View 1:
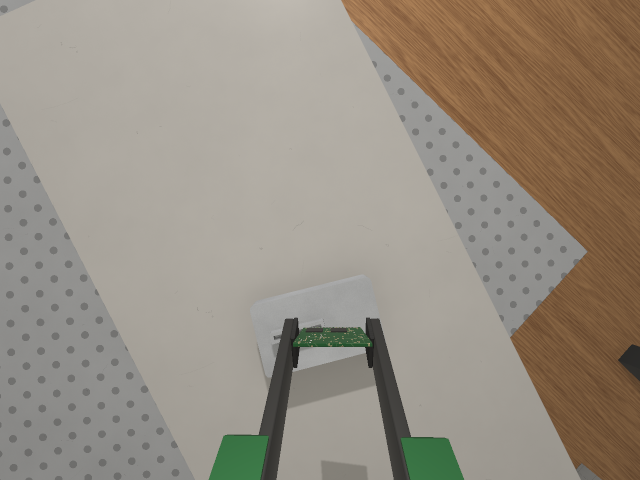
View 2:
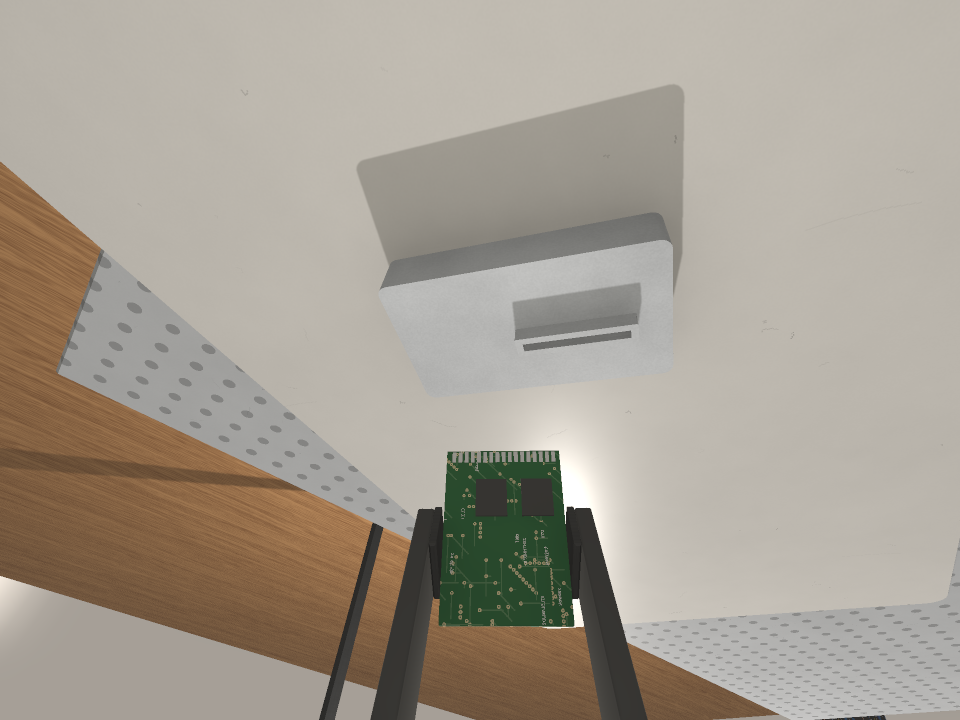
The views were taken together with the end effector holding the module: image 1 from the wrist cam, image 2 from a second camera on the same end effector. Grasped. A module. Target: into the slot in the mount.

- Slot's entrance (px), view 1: (297, 332)
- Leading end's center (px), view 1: (331, 328)
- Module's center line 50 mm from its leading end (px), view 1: (332, 344)
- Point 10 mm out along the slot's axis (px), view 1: (297, 336)
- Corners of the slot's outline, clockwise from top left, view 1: (273, 336), (320, 324), (321, 328), (274, 340)
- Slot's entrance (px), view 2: (576, 341)
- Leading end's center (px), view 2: (502, 451)
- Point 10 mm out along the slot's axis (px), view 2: (577, 360)
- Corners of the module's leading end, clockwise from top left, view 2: (447, 451), (558, 450), (558, 452), (447, 453)
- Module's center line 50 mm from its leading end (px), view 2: (506, 623)
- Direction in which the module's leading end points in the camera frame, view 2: [0.01, -0.81, 0.58]
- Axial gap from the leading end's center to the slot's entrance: 38.6 mm
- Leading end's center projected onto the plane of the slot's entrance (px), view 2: (509, 368)
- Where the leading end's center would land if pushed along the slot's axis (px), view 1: (327, 312)
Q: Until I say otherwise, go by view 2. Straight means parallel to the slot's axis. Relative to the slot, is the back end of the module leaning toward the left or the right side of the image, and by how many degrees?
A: Toward the right side, 4 degrees
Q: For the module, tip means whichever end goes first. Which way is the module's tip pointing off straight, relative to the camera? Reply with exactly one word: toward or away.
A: toward
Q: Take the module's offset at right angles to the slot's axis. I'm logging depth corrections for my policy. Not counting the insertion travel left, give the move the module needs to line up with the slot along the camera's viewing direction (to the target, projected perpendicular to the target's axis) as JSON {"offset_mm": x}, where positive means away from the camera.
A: {"offset_mm": -14.3}
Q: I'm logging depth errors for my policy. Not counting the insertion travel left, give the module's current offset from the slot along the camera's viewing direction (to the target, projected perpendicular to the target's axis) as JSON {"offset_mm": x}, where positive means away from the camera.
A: {"offset_mm": 14.3}
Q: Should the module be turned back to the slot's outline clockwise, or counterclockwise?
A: counterclockwise
